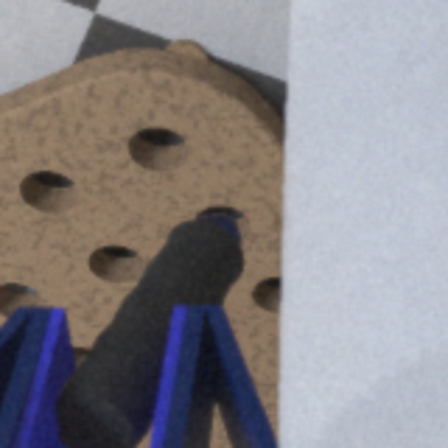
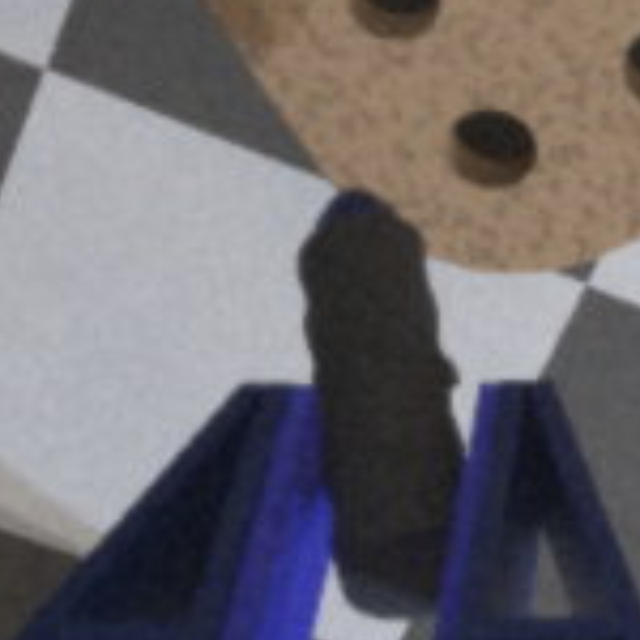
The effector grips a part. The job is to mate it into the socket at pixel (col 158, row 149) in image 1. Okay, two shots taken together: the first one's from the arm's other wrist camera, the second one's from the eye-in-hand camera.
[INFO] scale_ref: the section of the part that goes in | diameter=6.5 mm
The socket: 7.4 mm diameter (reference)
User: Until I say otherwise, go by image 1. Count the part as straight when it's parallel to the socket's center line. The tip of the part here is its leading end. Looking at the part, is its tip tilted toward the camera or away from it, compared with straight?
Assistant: away
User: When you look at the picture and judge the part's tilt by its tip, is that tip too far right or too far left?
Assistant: The tip is too far right.
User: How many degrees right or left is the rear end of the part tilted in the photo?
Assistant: 17° left.
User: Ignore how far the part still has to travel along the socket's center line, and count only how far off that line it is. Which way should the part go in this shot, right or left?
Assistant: It should go left.
